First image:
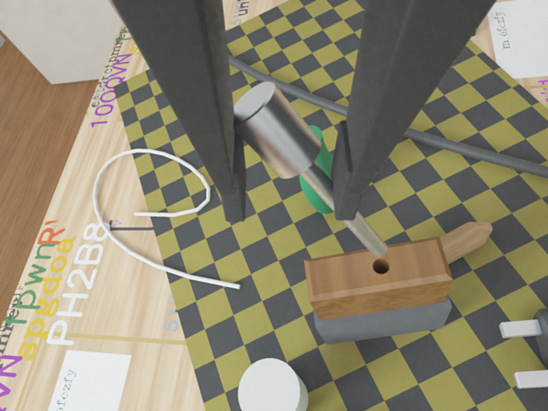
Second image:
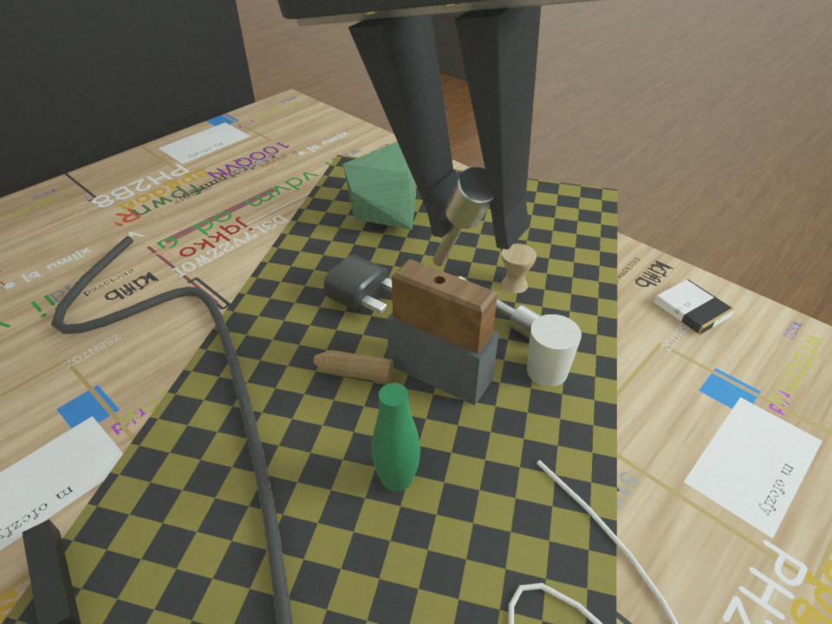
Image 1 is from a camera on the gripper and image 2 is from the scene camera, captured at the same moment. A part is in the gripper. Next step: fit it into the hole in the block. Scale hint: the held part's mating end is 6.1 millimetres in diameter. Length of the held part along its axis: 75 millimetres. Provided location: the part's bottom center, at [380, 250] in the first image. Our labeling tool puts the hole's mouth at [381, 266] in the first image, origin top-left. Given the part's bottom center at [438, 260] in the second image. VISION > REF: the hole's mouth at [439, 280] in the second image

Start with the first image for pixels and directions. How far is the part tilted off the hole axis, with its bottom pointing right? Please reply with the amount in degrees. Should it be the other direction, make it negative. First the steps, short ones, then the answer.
Bottom at [380, 250]
50 mm back along its center line: [302, 161]
If it were straight, that would be at [376, 177]
The difference has a component of 76.6 px left
At about 3.54 px/mm, that's 76.6 / 3.54 = 21.6 mm
Its rear end leans asin(21.6 / 50) = 26° that way, so its bottom points right
=> 26
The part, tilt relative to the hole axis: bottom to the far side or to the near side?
Near side
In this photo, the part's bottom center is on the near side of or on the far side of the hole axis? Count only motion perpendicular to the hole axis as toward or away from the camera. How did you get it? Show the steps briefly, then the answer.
The first image: bottom at [380, 250], hole at [381, 266]
The second image: bottom at [438, 260], hole at [439, 280]
Let g be the gap along the axis, d the offset away from the first image's camera, and s the offset to the right in the first image
s ≈ 0.1 mm
In the first image it looks 5.9 mm out along the axis: 0.35 g + 0.94 d = 5.9
In the second image it looks 9.9 mm out along the axis: 0.77 g - 0.51 d + 0.4 s = 9.9
Solving: g = 13.6 mm, d = 1.2 mm
=> Far side
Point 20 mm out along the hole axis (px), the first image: [379, 246]
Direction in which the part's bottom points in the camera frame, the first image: [0.61, 0.59, 0.53]
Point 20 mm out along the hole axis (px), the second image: [440, 249]
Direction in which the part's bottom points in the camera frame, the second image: [-0.18, 0.33, 0.93]
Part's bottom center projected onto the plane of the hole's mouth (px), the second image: [437, 281]
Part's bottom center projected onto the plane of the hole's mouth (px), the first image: [381, 263]
